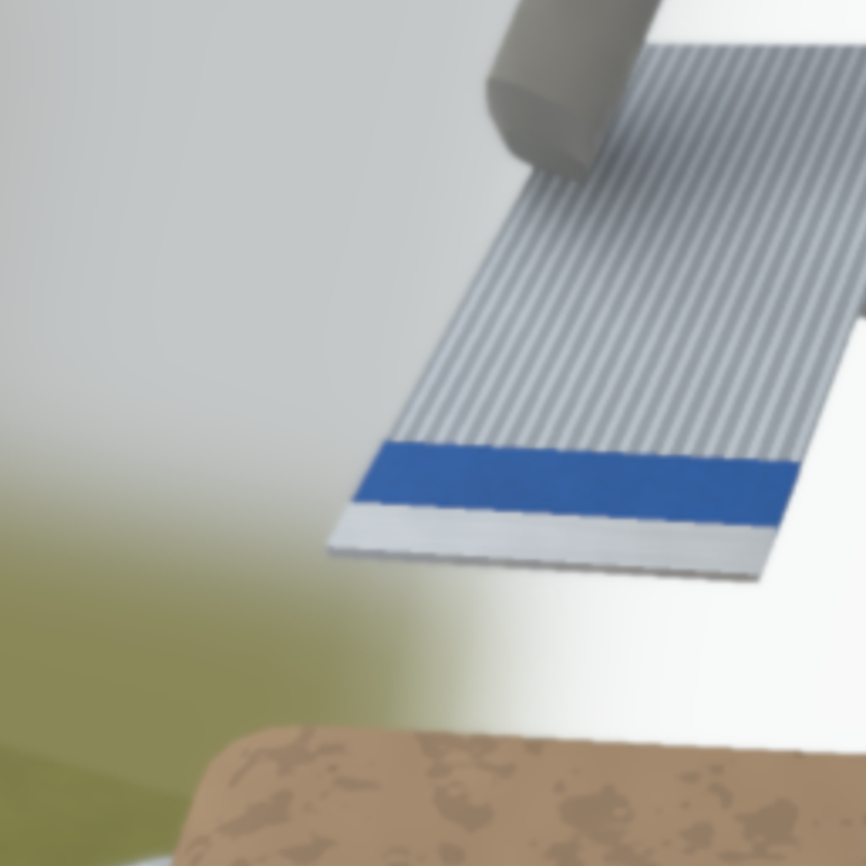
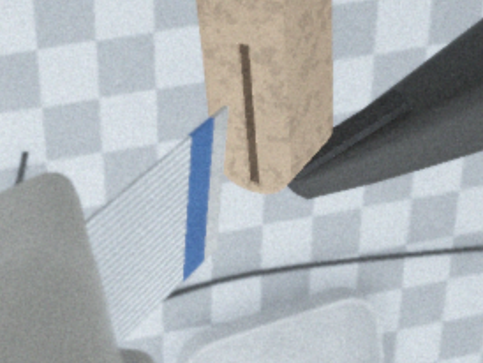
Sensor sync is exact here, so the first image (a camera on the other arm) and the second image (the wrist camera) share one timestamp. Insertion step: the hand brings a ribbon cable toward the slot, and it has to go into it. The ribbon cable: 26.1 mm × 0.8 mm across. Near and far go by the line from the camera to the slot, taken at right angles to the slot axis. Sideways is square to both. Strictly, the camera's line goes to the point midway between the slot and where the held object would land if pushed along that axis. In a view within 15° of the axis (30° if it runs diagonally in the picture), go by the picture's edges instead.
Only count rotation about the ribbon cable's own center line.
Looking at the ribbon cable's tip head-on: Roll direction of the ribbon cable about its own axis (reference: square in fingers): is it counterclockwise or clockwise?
counterclockwise
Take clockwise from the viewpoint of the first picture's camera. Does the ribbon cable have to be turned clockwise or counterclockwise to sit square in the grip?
clockwise
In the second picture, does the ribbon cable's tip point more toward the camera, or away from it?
away
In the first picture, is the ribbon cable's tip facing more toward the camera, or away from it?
toward
